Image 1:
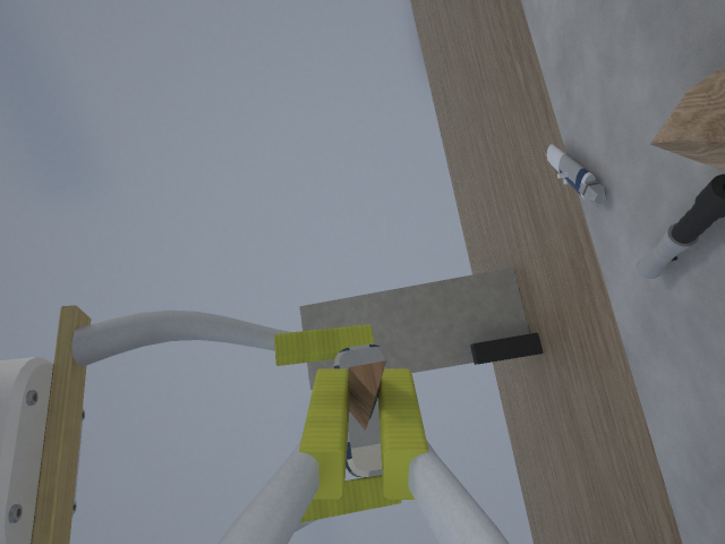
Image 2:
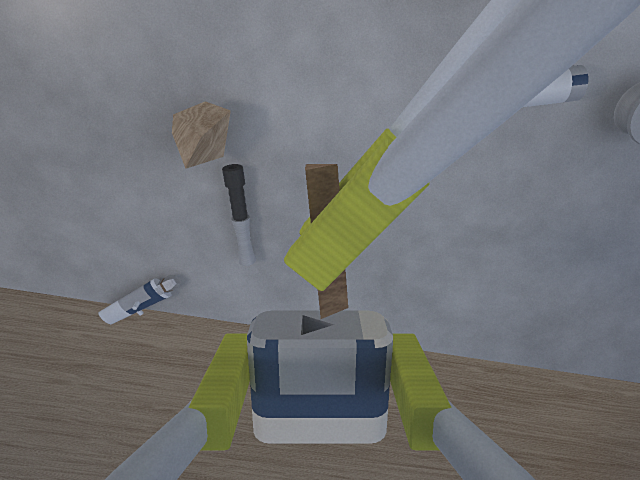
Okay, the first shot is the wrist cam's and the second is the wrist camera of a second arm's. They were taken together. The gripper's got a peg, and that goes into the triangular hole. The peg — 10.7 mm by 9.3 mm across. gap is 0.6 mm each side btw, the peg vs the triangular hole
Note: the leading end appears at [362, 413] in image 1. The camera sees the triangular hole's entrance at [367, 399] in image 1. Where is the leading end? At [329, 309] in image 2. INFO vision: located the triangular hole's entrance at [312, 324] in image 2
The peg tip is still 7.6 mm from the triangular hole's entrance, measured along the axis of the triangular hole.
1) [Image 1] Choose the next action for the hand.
Swing the peg's rear end 5° toward the bottom of the picture, pivoting on its leading end. Roll it 2° clockwise, as seen from its rear end. Shift the peg 2.4 mm to the right and 6.0 mm toward the top of the picture. Then push it straight in.

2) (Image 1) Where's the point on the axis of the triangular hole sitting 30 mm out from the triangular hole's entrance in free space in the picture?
[373, 384]

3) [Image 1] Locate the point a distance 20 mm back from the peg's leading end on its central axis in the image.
[365, 399]

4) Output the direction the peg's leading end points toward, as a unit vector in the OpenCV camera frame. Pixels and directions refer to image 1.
[-0.05, 0.50, 0.87]

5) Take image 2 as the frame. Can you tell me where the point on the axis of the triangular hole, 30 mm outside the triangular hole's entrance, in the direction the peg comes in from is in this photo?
[312, 241]

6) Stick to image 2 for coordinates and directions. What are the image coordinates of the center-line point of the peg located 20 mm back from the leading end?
[324, 252]

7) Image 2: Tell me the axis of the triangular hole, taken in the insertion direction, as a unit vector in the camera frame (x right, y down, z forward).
[0.00, 0.94, 0.33]

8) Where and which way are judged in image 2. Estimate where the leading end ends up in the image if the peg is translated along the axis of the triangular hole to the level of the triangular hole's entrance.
[329, 330]

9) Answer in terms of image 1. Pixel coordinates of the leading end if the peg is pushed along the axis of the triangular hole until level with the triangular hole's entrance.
[360, 415]

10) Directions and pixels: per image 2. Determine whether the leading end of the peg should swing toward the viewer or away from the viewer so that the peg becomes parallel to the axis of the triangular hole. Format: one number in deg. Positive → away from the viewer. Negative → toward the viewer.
0

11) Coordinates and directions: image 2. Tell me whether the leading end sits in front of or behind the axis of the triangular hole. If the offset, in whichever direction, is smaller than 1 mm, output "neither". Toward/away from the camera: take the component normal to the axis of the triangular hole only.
in front

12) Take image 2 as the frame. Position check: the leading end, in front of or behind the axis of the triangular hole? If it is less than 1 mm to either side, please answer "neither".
in front
